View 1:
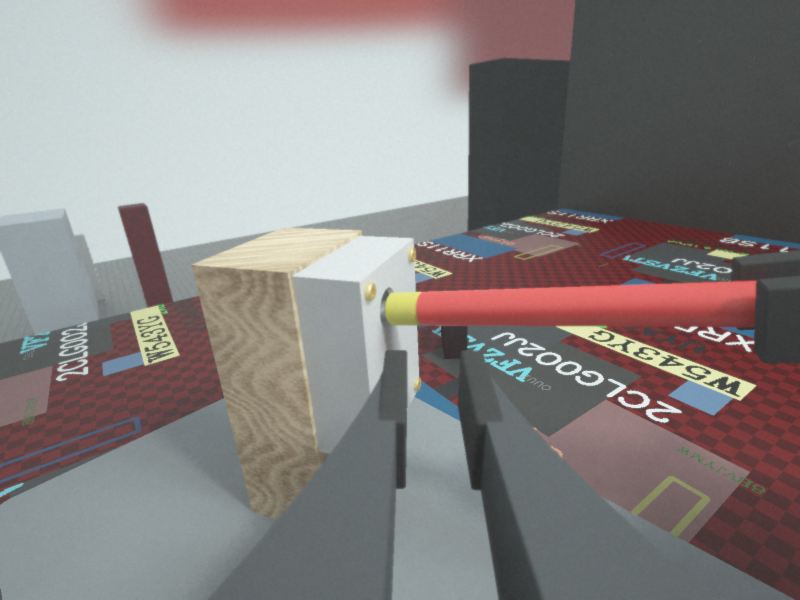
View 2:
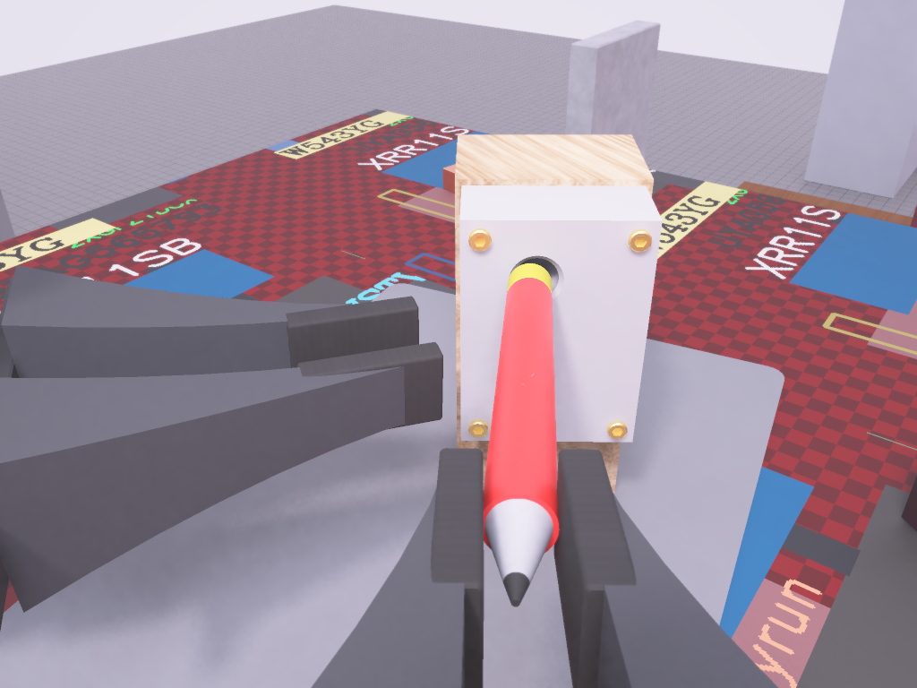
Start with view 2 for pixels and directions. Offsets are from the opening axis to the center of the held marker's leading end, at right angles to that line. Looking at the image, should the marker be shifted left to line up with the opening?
No
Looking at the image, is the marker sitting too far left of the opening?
Yes
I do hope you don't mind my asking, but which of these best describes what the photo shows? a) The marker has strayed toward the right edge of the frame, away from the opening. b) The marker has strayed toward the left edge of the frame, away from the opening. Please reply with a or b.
b
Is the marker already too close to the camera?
Yes
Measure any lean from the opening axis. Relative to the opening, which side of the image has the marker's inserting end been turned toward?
Right
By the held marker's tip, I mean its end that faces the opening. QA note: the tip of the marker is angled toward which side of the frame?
Right
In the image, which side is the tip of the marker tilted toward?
Right
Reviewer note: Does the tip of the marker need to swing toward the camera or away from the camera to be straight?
The tip needs to swing 9° toward the camera.
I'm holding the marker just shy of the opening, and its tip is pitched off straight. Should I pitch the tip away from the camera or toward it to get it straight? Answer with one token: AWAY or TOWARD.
TOWARD
